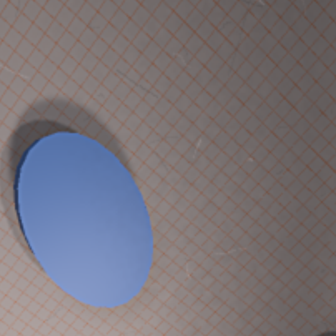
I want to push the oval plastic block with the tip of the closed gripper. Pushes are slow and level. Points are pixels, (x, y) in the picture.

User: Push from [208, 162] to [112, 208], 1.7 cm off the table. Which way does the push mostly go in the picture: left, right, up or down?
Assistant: left

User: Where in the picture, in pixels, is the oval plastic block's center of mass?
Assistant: [81, 223]

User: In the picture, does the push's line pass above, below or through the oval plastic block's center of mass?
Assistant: Through it

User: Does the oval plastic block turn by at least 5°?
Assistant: No.
